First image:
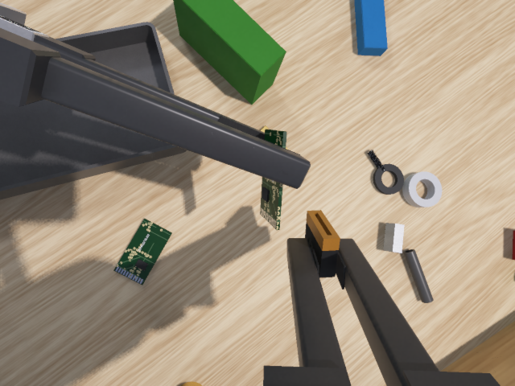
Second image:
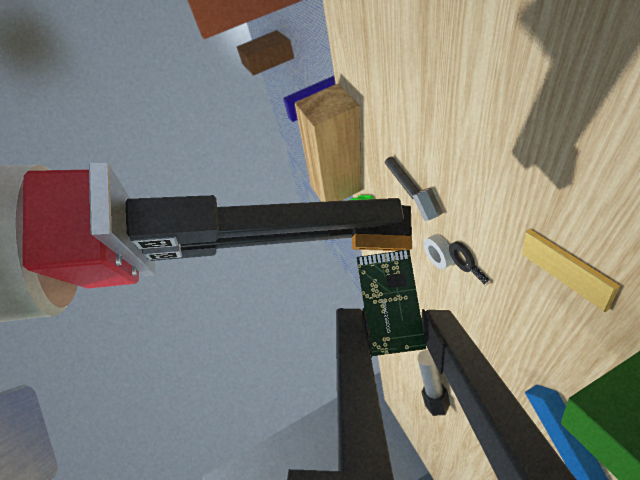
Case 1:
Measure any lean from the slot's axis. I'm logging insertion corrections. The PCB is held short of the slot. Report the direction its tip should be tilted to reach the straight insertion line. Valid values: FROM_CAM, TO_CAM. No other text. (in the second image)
FROM_CAM
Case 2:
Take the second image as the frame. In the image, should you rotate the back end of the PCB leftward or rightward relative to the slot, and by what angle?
Leftward, 8°
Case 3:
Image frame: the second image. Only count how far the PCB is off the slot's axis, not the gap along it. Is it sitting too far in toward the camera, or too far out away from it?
Too far in toward the camera
